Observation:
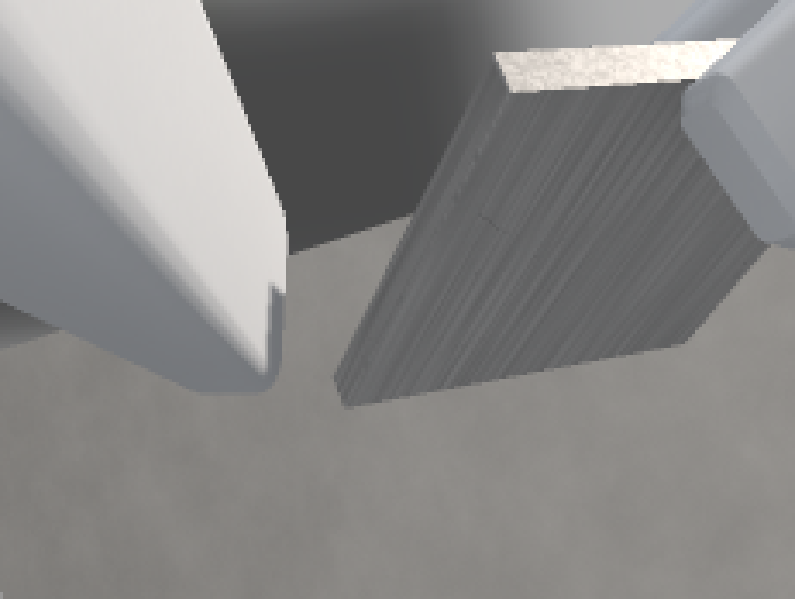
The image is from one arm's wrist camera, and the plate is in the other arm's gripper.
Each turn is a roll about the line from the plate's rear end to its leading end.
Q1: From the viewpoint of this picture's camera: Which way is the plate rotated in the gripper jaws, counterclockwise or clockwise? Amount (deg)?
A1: 22° counterclockwise

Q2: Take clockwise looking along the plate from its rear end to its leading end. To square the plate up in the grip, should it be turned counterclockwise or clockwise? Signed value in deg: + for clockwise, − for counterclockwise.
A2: -22

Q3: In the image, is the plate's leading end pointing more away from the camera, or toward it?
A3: Toward
